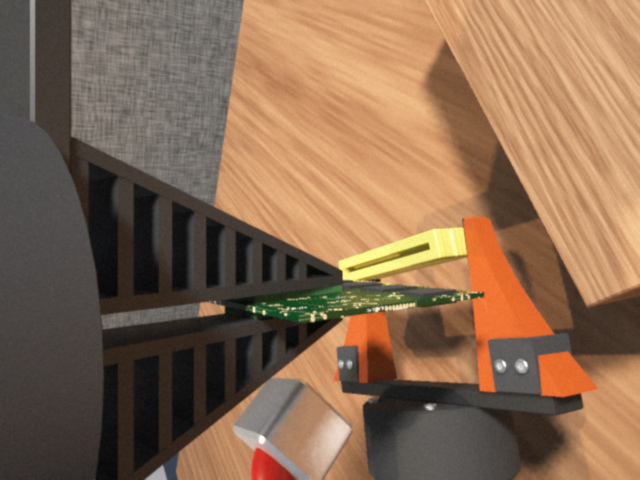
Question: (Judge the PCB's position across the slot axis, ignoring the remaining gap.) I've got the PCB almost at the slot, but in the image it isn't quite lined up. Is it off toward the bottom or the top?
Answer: bottom

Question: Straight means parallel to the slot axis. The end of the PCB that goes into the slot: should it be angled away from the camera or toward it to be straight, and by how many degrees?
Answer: Toward the camera, 9°

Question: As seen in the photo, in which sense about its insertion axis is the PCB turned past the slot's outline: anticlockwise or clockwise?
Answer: clockwise

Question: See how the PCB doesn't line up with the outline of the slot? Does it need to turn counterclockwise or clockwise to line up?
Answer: counterclockwise

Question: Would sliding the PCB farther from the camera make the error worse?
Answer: No

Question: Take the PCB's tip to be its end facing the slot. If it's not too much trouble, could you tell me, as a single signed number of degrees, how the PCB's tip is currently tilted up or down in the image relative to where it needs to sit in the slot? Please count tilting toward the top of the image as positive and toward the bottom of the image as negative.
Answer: -2°

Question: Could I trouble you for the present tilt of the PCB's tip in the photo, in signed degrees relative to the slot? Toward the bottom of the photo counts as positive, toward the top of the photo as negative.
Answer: +2°

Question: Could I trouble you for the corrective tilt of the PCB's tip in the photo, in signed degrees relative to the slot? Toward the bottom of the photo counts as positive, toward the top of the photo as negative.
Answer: -2°
